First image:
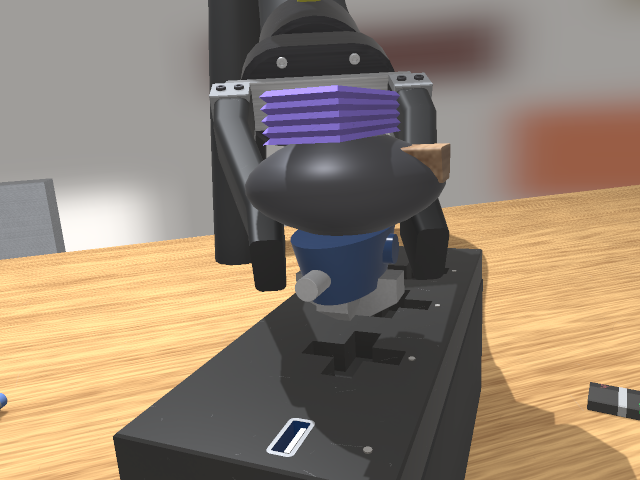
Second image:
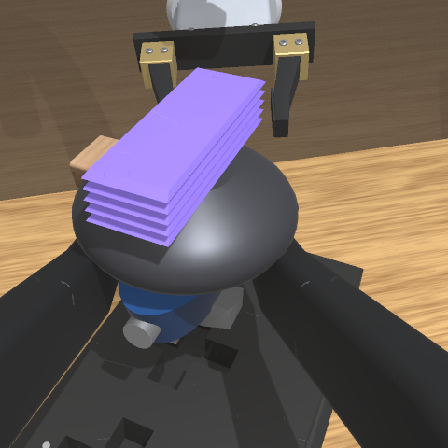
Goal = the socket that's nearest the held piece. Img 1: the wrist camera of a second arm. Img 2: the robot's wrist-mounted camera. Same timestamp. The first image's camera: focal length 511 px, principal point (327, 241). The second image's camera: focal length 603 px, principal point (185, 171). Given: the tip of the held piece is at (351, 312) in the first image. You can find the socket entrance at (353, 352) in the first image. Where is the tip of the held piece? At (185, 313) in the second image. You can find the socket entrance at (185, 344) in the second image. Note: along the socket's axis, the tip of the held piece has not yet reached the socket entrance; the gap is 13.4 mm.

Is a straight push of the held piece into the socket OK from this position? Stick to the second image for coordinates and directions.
Yes. It's lined up and straight, so guide it straight in.
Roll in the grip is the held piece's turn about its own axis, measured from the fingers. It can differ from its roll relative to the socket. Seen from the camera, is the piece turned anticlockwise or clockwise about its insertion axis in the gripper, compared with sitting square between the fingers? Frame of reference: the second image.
Clockwise
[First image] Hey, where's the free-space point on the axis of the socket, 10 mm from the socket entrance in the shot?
(351, 322)
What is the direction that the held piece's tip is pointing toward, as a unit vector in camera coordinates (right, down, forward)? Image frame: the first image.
[0.06, 0.97, 0.23]
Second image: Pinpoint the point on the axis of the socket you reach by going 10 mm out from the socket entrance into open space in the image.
(185, 321)
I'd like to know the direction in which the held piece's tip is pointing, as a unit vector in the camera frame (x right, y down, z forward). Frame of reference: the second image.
[0.00, 0.83, 0.56]
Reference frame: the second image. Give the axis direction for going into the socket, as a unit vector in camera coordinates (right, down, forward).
[0.00, 0.83, 0.56]
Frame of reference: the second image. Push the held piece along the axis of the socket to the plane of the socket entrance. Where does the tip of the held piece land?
(185, 344)
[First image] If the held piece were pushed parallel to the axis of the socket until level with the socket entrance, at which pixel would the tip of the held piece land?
(353, 352)
